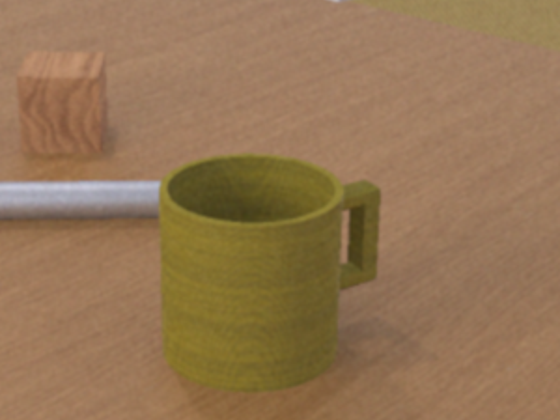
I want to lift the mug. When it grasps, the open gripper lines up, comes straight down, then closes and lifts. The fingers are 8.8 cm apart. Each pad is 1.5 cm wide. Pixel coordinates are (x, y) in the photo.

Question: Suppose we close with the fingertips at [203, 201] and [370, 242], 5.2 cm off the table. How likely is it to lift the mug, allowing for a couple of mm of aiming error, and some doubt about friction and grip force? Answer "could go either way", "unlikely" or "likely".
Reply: likely
